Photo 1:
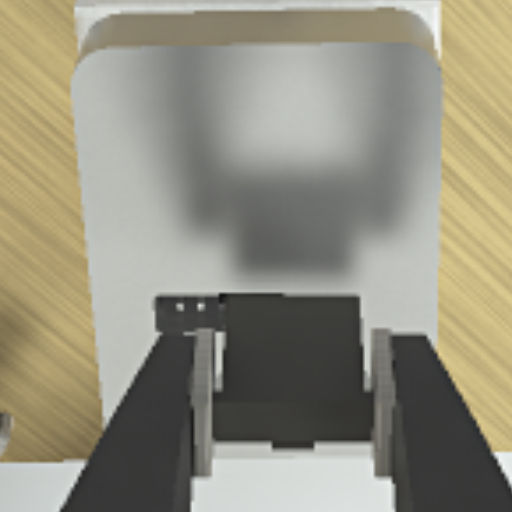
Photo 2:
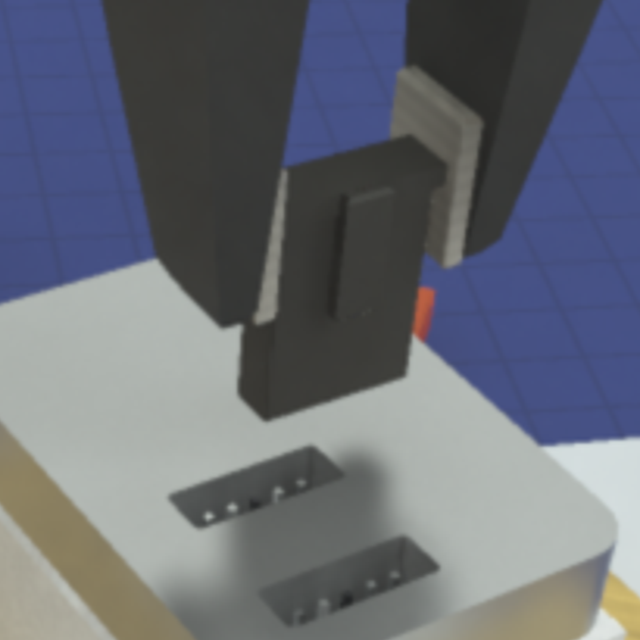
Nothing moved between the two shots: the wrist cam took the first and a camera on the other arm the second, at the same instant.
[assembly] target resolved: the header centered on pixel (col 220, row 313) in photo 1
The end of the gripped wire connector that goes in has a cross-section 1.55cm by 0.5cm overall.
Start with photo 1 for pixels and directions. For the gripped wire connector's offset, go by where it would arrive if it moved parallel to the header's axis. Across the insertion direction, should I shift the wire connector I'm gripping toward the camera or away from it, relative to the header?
I should shift it away from the camera.
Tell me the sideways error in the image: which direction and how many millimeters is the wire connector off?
Right, 8.7 mm
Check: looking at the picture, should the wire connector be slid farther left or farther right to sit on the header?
Farther left
